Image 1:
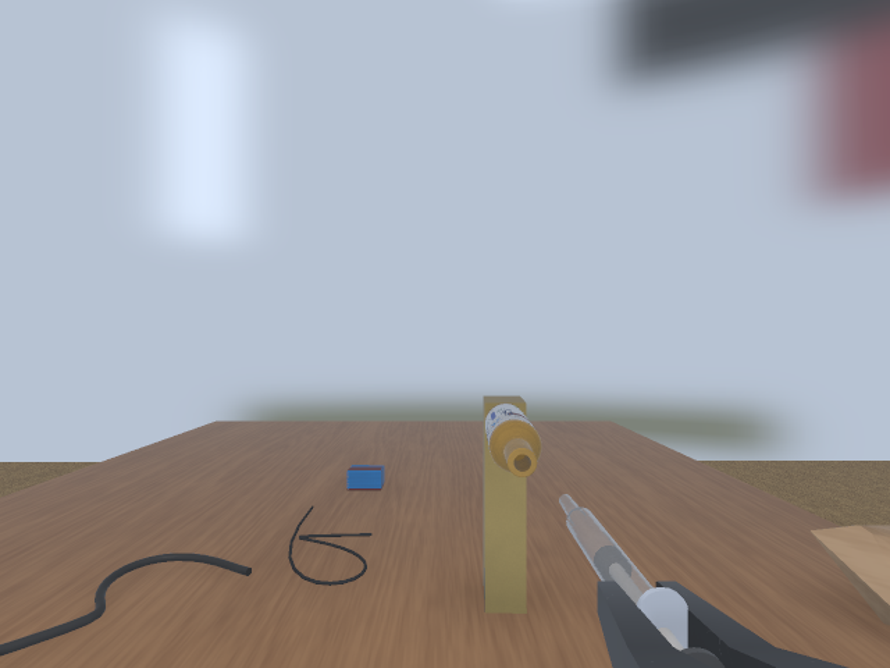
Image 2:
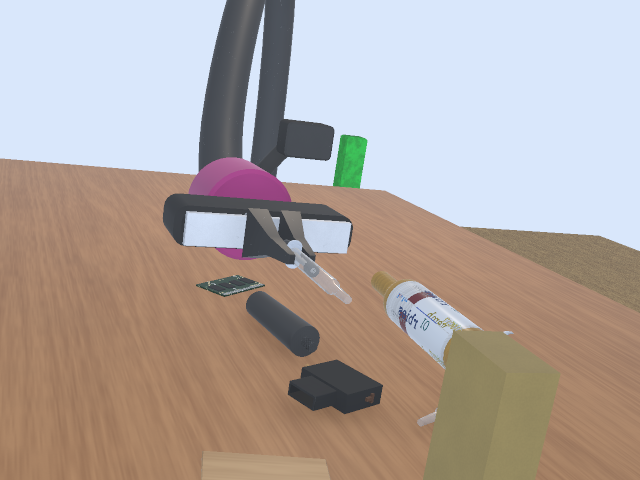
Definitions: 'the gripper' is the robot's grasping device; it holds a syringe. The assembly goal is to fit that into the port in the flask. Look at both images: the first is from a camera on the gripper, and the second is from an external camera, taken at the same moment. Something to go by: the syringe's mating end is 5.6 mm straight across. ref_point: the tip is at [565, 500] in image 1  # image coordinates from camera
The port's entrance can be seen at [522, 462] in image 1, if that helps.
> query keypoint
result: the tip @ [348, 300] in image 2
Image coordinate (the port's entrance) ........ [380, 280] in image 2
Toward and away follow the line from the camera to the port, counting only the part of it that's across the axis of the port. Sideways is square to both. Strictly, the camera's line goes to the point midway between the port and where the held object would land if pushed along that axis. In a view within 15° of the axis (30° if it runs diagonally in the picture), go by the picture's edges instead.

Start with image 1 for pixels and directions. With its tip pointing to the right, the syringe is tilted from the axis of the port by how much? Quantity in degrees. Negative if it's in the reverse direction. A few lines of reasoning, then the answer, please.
Tip at [565, 500]
50 mm back along its center line: [604, 554]
If it were straight, that would be at [596, 552]
The difference has a component of 6.3 px to the right
At about 3.6 px/mm, that's 6.3 / 3.6 = 1.8 mm
Its rear end leans asin(1.8 / 50) = 2° that way, so its tip points to the left
Answer: -2
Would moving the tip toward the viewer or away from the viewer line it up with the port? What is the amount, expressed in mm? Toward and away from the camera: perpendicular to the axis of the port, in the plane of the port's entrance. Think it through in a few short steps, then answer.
Image 1: tip at [565, 500], port at [522, 462]
Image 2: tip at [348, 300], port at [380, 280]
Let g be the gap along the axis, d the offset away from image 1's camera, and s the offset to the right in image 1
s ≈ 7.7 mm
In image 1 it looks 18.1 mm out along the axis: 0.23 g + 0.97 d - 0.08 s = 18.1
In image 2 it looks 6.6 mm out along the axis: 0.5 g - 0.08 d + 0.86 s = 6.6
Solving: g = 2.9 mm, d = 18.6 mm
Answer: Toward, 18.6 mm
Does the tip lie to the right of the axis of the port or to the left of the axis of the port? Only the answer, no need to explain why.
Right
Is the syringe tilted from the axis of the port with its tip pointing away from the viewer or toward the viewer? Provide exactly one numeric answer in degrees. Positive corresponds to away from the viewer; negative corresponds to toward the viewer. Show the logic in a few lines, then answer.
If it were straight, the syringe would be seen about 18° from end-on
It's seen about 21° from end-on
Its rear end leans 21 - 18 = 3° away from the viewer, so its tip points toward the viewer
Answer: -3
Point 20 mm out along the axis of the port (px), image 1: [528, 476]
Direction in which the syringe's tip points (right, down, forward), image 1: [0.00, 0.00, 1.00]
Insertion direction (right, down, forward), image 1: [0.05, 0.01, 1.00]
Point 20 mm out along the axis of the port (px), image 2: [366, 269]
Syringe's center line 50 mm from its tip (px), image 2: [315, 272]
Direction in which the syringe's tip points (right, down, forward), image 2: [0.36, 0.26, -0.90]
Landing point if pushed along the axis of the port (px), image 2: [350, 302]
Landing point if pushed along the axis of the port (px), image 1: [563, 497]
